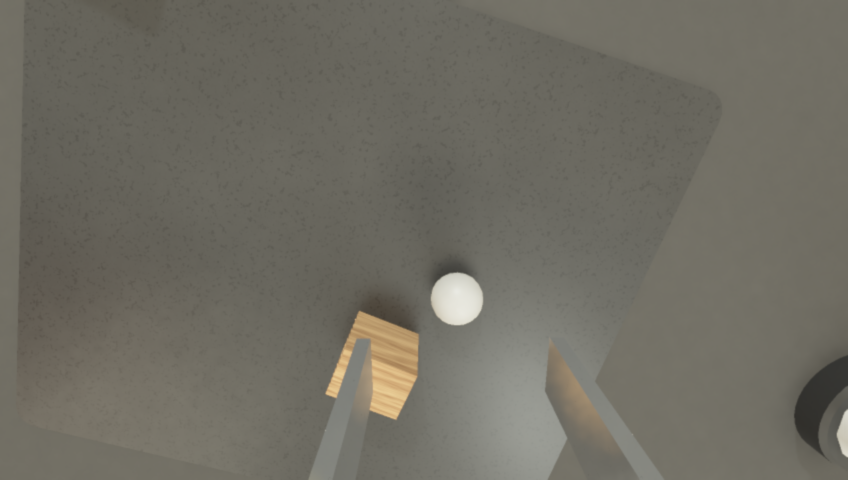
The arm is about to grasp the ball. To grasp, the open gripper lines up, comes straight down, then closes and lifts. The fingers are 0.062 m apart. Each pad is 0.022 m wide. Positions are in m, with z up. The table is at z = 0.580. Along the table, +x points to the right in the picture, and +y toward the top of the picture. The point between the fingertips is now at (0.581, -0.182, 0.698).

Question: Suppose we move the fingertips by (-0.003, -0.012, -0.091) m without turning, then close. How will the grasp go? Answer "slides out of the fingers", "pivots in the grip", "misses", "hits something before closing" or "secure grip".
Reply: slides out of the fingers
